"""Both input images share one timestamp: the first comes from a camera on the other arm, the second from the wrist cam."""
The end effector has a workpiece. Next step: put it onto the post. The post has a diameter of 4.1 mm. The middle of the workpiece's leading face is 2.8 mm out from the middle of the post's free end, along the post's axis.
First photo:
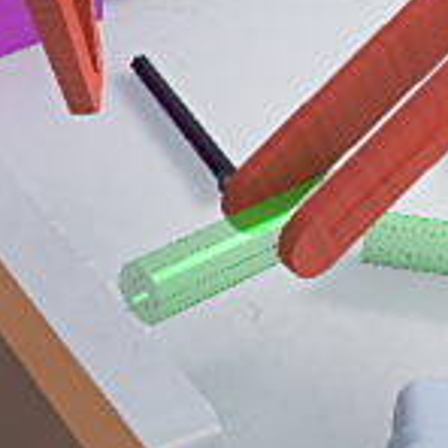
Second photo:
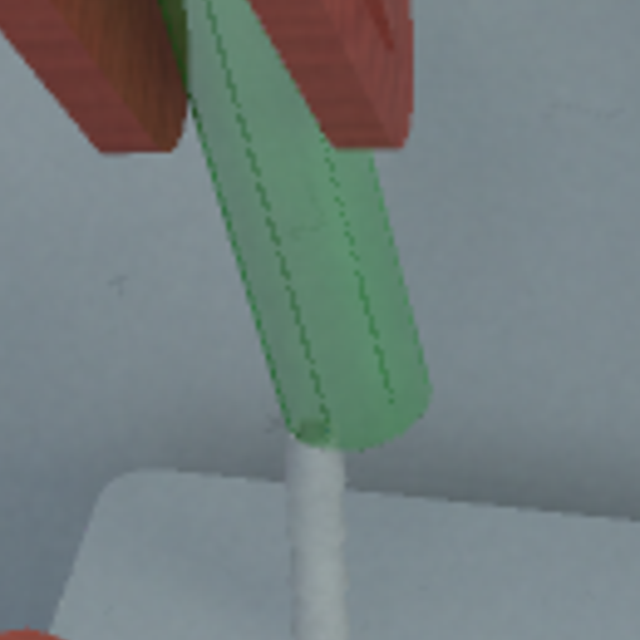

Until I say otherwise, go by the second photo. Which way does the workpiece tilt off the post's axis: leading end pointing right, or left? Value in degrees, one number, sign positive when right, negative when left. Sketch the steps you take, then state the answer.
Leading end at (358, 405)
20 mm back along its center line: (290, 159)
If it were straight, that would be at (352, 160)
The difference has a component of 61.7 px left
At about 16.68 px/mm, that's 61.7 / 16.68 = 3.7 mm
Its rear end leans asin(3.7 / 20) = 11° that way, so its leading end points right
Final answer: +11
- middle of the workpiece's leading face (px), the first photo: (139, 294)
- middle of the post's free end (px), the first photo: (111, 288)
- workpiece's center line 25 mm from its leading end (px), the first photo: (263, 235)
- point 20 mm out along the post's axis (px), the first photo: (228, 254)
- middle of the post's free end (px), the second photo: (313, 430)
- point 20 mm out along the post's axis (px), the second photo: (303, 190)
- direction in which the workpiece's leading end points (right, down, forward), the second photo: [0.06, 0.72, 0.69]
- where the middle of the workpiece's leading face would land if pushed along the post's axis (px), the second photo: (359, 437)
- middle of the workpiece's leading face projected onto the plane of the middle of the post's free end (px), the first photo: (121, 299)
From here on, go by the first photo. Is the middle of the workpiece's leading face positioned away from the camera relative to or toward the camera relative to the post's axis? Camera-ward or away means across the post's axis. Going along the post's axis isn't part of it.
toward
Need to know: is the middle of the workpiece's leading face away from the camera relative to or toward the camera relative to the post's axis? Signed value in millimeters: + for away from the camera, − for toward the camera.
-2.5
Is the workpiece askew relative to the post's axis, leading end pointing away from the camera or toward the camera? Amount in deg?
toward, 8°
